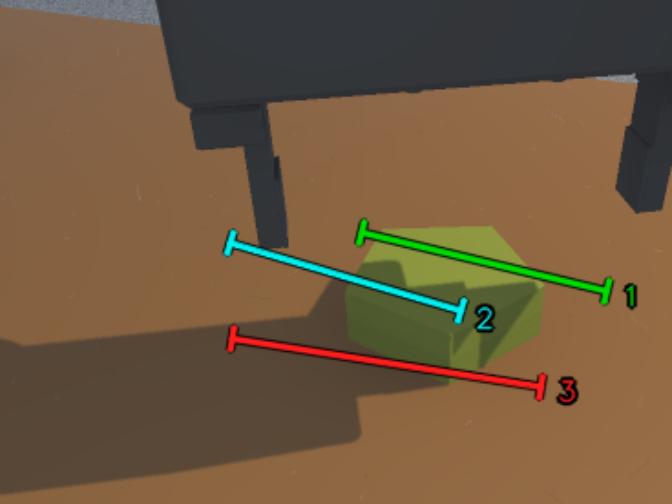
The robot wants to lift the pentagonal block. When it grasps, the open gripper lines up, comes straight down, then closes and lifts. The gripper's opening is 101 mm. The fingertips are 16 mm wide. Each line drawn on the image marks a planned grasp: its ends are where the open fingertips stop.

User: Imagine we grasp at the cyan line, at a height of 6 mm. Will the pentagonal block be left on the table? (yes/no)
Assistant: yes
